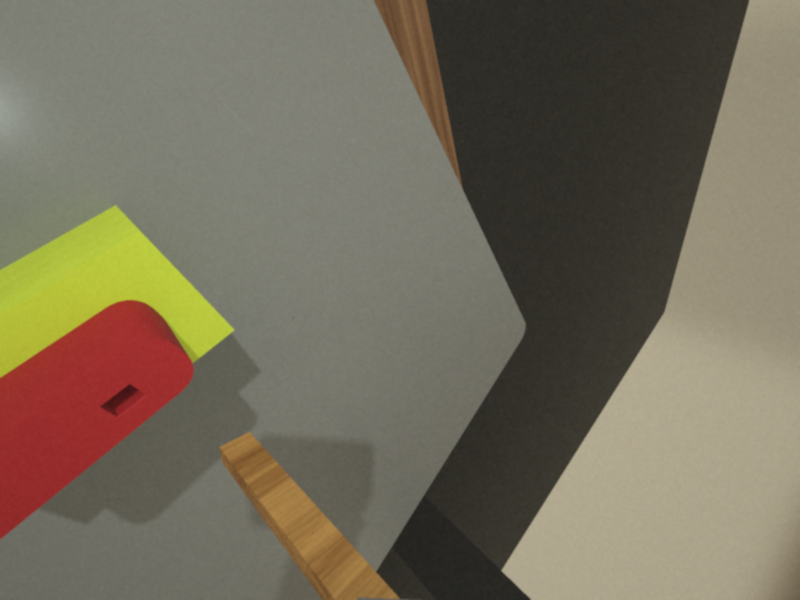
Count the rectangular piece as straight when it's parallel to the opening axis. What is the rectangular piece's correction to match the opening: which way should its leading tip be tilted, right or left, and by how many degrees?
Right, 4 degrees
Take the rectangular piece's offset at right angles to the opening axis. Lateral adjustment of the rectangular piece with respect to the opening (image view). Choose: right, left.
Left
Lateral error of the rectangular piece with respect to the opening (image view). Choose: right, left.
Right
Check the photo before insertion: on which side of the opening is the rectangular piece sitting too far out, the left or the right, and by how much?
The right, 16.8 mm
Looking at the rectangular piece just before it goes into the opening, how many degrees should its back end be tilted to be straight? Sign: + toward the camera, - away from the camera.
-2°
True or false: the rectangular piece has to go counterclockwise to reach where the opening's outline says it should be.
True.
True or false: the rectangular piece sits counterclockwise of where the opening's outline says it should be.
False.
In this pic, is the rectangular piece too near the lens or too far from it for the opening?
Too far
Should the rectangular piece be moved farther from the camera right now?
No
